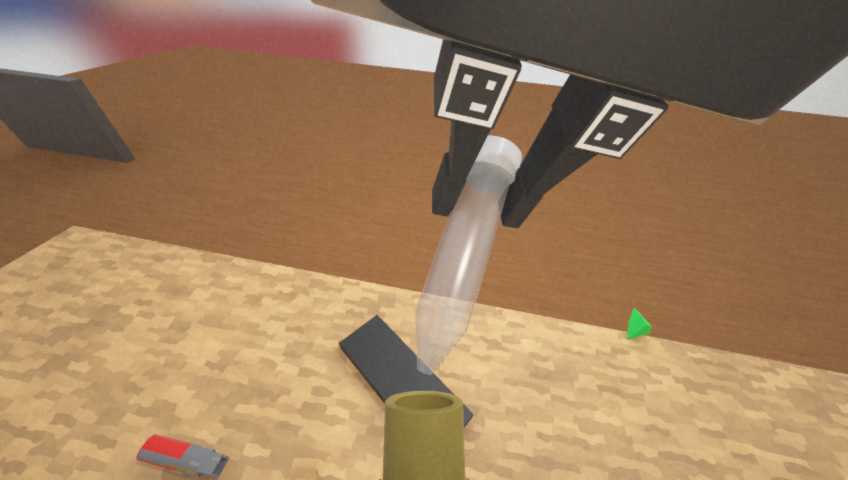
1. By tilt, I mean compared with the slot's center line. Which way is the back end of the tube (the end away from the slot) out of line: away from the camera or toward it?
Away from the camera
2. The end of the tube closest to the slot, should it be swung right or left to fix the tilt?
It should be swung right.
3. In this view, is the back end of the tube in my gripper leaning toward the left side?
No
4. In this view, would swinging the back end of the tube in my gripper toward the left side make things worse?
No
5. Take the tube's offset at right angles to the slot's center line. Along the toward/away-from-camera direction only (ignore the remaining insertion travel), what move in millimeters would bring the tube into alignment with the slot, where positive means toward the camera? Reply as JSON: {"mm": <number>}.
{"mm": -13.3}
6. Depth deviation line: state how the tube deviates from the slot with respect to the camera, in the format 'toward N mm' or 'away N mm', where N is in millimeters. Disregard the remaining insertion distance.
toward 13.3 mm
